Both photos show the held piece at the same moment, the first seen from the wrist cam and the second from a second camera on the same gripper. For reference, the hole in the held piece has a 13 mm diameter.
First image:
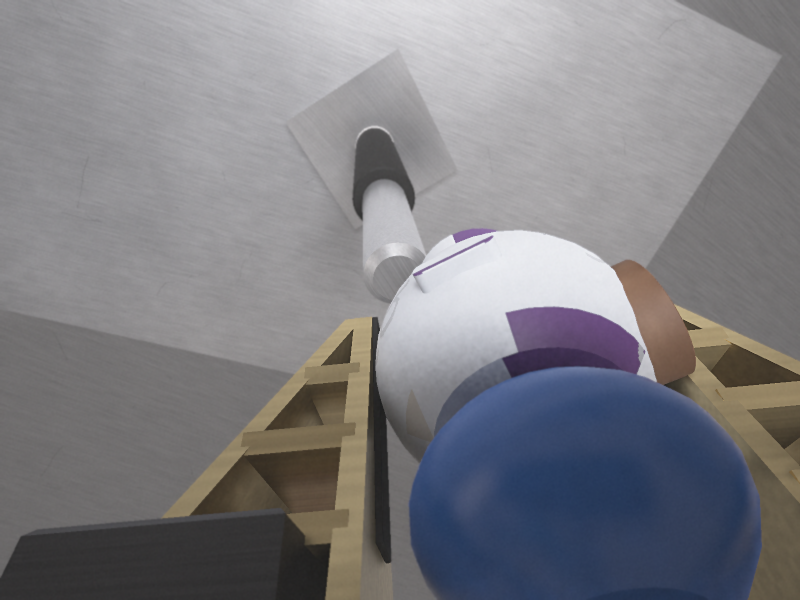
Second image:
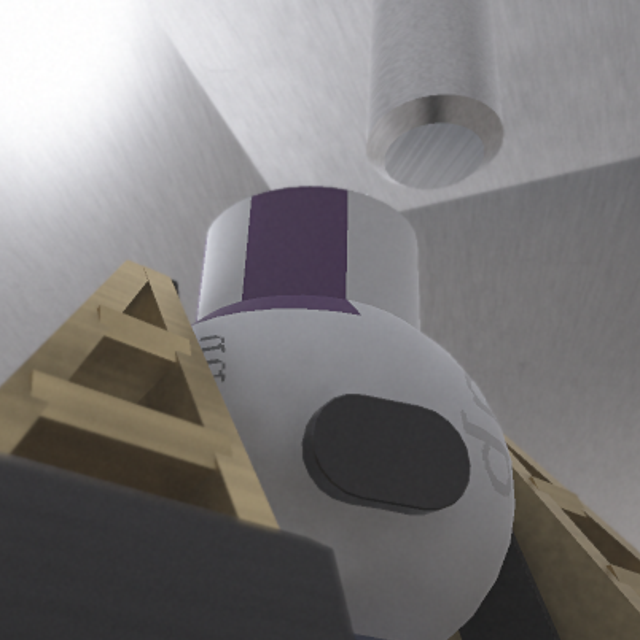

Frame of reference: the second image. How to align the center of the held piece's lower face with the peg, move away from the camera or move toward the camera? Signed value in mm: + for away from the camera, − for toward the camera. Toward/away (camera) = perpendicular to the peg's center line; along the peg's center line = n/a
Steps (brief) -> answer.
The second image: leading end at (308, 248), peg at (432, 158)
The first image: leading end at (474, 284), peg at (397, 278)
Let g be the gap along the axis, d the offset away from the second image's camera, and s the offset to the right in the second image
s ≈ -10.8 mm
In the second image it looks 6.5 mm out along the axis: 0.73 g + 0.68 d + 0.07 s = 6.5
In the first image it looks 2.9 mm out along the axis: 0.43 g - 0.66 d + 0.62 s = 2.9
Solving: g = 14.6 mm, d = -5.0 mm
Answer: +5.0
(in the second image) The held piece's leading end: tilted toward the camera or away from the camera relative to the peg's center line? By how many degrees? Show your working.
Leading end at (308, 248)
20 mm back along its center line: (297, 471)
If it were straight, that would be at (290, 466)
The difference has a component of 5.3 px away from the camera
At about 4.69 px/mm, that's 5.3 / 4.69 = 1.1 mm
Its back end leans asin(1.1 / 20) = 3° that way, so its leading end points toward the camera
Answer: toward, 3 degrees
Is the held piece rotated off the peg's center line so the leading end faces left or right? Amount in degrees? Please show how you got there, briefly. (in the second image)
Leading end at (308, 248)
20 mm back along its center line: (297, 471)
If it were straight, that would be at (290, 466)
The difference has a component of 5.9 px right
At about 13.69 px/mm, that's 5.9 / 13.69 = 0.4 mm
Its back end leans asin(0.4 / 20) = 1° that way, so its leading end points left
Answer: left, 1 degree
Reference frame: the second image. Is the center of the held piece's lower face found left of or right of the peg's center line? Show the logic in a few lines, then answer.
Leading end at (308, 248), peg at (432, 158)
Gap along the axis ≈ 14.7 mm
Pushed straight on, it lands at (317, 126)
Its miss has a component of 116.2 px left
Scale that way ≈ 10.71 px/mm
Offset = 116.2 / 10.71 = 10.8 mm
Answer: left
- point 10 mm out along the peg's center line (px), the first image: (402, 304)
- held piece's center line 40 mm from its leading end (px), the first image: (574, 524)
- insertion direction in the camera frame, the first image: [-0.08, -0.47, 0.88]
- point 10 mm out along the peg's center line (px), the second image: (435, 239)
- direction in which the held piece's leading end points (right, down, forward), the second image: [0.13, -0.89, 0.43]
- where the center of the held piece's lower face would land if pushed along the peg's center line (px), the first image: (456, 249)
